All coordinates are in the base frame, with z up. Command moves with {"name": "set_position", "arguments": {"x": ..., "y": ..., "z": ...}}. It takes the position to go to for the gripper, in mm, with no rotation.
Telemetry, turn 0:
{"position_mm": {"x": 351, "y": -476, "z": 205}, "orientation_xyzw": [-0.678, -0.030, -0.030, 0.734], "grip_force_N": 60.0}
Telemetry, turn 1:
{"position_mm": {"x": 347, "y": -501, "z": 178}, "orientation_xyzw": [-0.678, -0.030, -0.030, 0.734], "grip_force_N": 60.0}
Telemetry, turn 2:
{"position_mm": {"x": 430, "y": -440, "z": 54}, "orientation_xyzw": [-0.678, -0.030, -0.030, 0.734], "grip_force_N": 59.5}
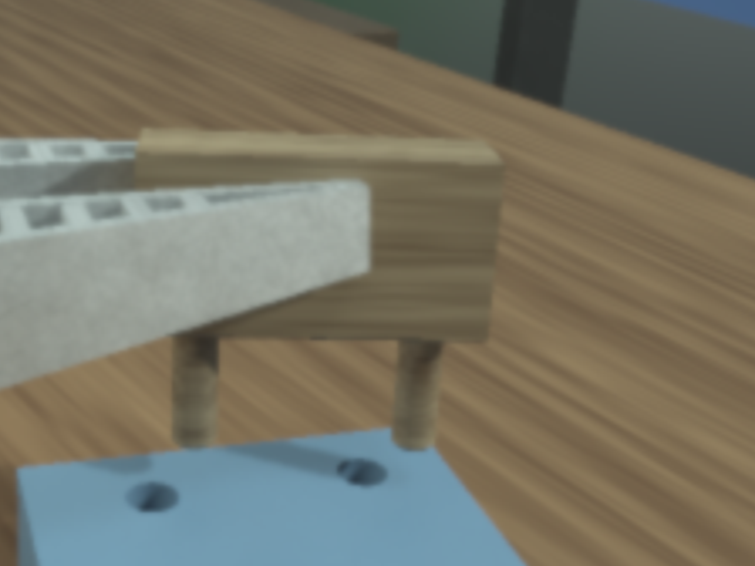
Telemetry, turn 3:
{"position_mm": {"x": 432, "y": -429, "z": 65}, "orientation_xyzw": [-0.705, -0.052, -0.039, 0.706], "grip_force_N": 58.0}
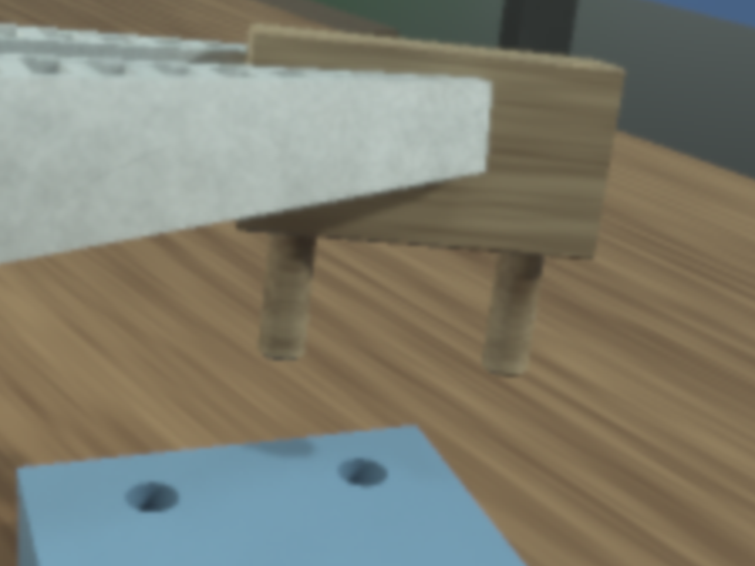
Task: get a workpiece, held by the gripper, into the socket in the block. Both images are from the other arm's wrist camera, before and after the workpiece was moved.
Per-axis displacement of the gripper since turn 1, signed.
{"x": 85, "y": 72, "z": -113}

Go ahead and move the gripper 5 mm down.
{"name": "set_position", "arguments": {"x": 432, "y": -429, "z": 60}}
